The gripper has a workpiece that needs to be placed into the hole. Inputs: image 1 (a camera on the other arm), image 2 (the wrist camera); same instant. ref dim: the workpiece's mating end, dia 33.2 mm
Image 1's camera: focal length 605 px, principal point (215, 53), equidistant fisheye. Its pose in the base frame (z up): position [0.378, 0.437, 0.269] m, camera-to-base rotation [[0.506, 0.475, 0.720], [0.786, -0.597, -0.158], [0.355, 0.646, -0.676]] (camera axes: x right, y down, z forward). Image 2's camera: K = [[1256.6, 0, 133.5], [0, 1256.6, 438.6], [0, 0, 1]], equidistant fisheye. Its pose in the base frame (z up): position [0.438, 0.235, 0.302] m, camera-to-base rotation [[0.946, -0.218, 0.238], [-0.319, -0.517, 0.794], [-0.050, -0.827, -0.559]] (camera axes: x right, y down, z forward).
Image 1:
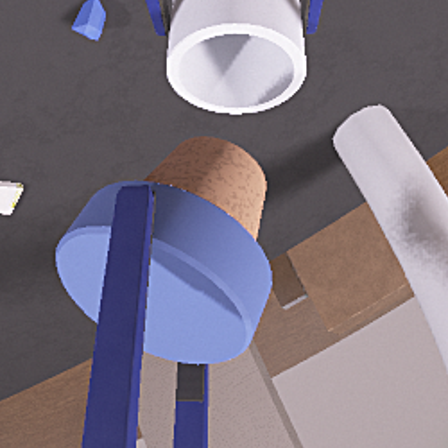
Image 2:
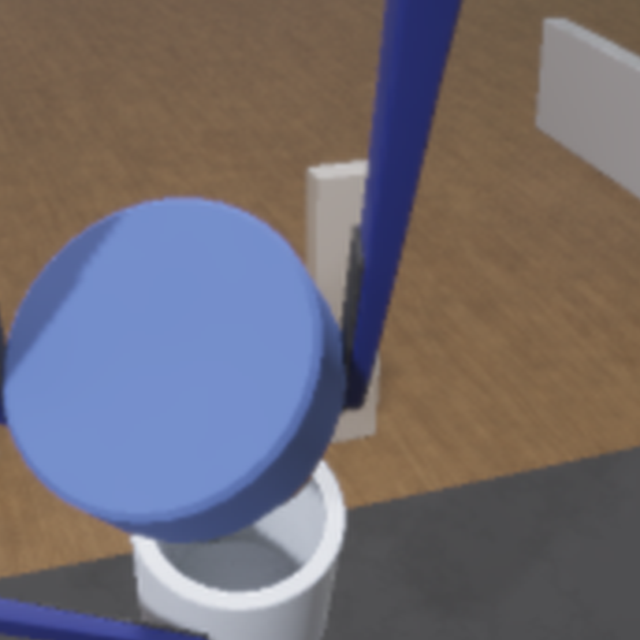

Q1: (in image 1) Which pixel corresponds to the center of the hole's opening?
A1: (236, 73)

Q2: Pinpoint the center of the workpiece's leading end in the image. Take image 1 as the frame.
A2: (217, 176)

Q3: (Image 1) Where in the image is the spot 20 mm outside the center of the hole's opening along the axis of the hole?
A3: (236, 130)

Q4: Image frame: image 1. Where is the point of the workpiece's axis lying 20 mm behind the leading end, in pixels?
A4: (188, 230)

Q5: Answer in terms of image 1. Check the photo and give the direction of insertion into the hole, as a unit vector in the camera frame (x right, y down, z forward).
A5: [0.02, -0.75, 0.66]

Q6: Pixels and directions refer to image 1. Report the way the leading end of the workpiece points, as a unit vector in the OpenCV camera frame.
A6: [0.35, -0.50, 0.79]

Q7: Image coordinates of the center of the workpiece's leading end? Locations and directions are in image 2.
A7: (248, 438)

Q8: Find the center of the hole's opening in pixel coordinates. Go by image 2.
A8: (237, 512)

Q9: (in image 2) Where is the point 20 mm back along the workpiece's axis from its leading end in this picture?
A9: (209, 403)

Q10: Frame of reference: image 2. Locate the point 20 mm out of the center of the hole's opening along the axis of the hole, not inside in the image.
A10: (239, 456)

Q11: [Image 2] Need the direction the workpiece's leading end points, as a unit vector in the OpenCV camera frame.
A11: [0.38, 0.27, 0.89]

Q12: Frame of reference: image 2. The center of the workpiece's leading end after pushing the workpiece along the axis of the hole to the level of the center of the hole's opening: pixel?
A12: (244, 535)

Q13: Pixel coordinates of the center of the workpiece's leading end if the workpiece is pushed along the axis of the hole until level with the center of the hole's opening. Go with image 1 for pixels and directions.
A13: (220, 77)

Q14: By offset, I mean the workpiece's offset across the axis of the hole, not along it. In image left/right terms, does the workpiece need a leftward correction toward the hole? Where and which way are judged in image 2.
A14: Yes

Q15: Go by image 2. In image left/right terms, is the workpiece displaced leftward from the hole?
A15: No

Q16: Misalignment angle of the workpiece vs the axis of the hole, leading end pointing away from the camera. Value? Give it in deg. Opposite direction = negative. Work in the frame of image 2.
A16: 17.5

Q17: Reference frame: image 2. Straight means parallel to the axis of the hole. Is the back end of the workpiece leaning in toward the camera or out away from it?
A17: toward

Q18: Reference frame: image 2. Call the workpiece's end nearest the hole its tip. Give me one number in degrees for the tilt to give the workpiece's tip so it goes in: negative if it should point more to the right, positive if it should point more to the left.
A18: +18.0°

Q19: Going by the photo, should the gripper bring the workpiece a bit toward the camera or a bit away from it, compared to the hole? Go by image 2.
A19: A bit away from the camera, 4.9 mm.

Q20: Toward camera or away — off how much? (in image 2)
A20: 4.9 mm toward the camera.

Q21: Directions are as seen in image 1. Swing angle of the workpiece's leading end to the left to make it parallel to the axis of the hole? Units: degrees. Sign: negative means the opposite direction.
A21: 18.8

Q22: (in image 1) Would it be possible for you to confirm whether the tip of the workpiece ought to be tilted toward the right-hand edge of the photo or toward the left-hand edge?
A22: It ought to be tilted toward the left-hand edge.
